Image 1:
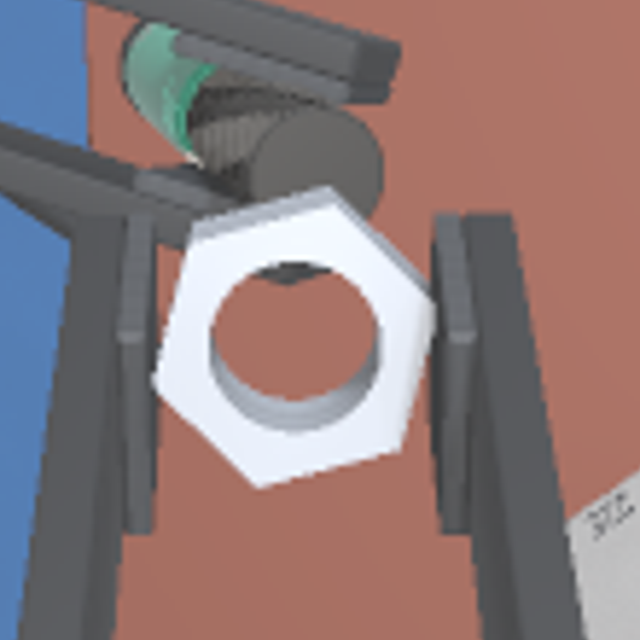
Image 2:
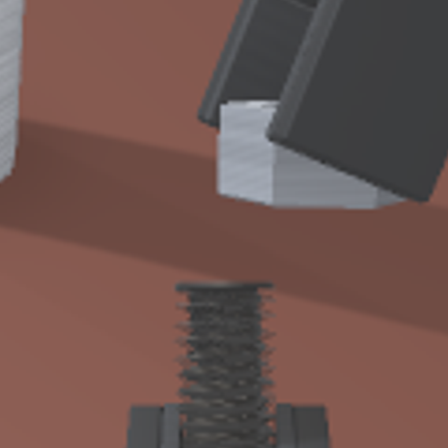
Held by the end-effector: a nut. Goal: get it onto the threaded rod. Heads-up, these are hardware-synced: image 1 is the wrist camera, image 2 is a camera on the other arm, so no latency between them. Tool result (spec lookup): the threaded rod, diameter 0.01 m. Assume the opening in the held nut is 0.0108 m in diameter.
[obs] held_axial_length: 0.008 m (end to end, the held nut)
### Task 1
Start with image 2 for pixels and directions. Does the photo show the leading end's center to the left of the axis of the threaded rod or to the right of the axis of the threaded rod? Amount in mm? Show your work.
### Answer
Leading end at [316, 197], threaded rod at [224, 282]
Gap along the axis ≈ 7.9 mm
Pushed straight on, it lands at [316, 281]
Its miss has a component of 92.3 px to the right
Scale that way ≈ 10.55 px/mm
Offset = 92.3 / 10.55 = 8.7 mm
Final answer: Right, 8.7 mm

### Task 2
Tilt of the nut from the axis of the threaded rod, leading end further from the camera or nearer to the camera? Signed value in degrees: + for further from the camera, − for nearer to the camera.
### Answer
+10

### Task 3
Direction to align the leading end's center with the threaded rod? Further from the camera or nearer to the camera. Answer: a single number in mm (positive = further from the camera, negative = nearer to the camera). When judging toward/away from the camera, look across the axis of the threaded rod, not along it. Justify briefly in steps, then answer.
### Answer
Image 2: leading end at [316, 197], threaded rod at [224, 282]
Image 1: leading end at [294, 320], threaded rod at [317, 176]
Let g be the gap along the axis, d the offset away from image 2's camera, and s the offset to the right in image 2
s ≈ 8.8 mm
In image 2 it looks 7.9 mm out along the axis: 1.0 g - 0.01 d = 7.9
In image 1 it looks 4.6 mm out along the axis: 0.25 g + 0.9 d + 0.35 s = 4.6
Solving: g = 7.9 mm, d = -0.5 mm
Final answer: +0.5
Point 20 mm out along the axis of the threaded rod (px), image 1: [382, 228]
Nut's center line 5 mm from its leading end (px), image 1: [294, 335]
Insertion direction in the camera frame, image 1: [-0.18, -0.14, 0.97]
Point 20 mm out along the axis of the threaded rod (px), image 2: [221, 69]
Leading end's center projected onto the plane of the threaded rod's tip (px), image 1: [272, 295]
